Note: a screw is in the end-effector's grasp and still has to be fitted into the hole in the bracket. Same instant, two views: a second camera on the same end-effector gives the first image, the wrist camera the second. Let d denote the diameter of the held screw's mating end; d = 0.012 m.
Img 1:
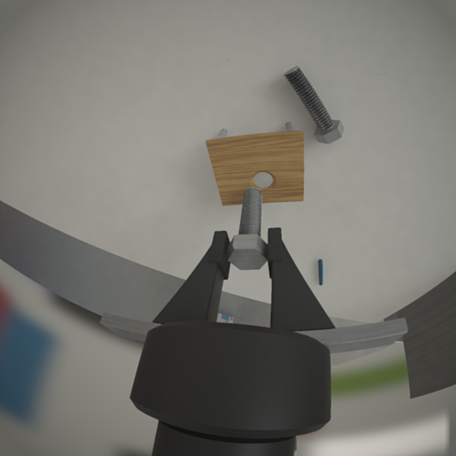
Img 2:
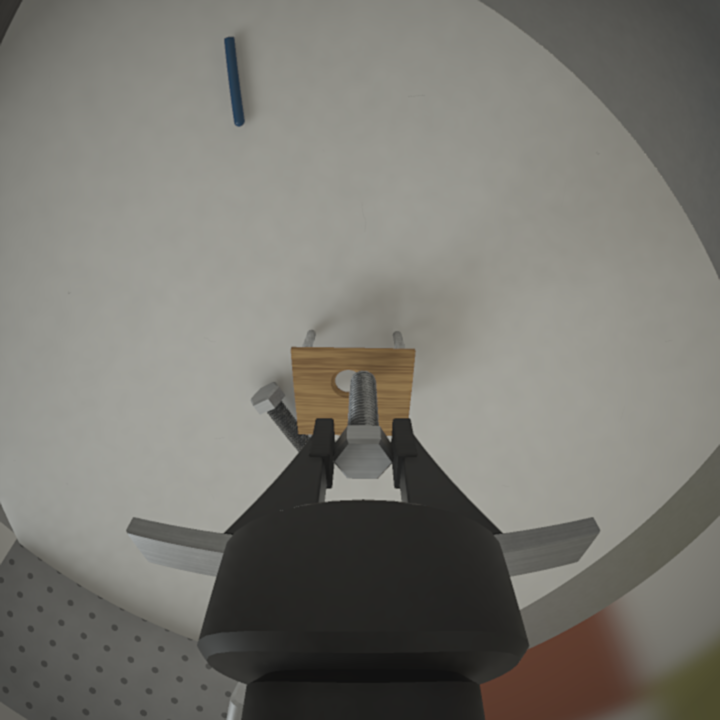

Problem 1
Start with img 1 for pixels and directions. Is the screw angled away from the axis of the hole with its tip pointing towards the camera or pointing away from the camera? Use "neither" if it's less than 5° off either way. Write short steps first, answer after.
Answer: If it were straight, the screw would be seen about 36° from end-on
It's seen about 36° from end-on
Its tail end leans 36 - 36 = 0°
Final answer: neither

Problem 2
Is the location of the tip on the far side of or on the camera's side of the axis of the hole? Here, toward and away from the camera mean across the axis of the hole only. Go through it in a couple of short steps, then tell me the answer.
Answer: Img 1: tip at [252, 194], hole at [263, 181]
Img 2: tip at [363, 381], hole at [348, 383]
Let g be the gap along the axis, d the offset away from img 1's camera, and s the offset to the right in img 1
s ≈ -6.2 mm
In img 1 it looks 8.2 mm out along the axis: 0.54 g + 0.84 d + 0.03 s = 8.2
In img 2 it looks -1.4 mm out along the axis: 0.52 g - 0.85 d - 0.07 s = -1.4
Solving: g = 6.2 mm, d = 6.0 mm
Final answer: far side
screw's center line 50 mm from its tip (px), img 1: [247, 255]
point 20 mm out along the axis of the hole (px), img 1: [262, 200]
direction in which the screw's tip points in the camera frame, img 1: [0.13, -0.70, 0.70]
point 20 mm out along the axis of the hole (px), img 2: [346, 407]
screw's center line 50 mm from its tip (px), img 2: [363, 456]
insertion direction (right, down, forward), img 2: [0.00, -0.46, 0.89]
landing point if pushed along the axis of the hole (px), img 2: [363, 374]
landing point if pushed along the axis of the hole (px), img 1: [253, 188]

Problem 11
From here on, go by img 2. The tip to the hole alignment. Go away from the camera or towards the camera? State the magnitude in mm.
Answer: away, 5.2 mm

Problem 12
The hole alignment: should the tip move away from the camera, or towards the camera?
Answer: away
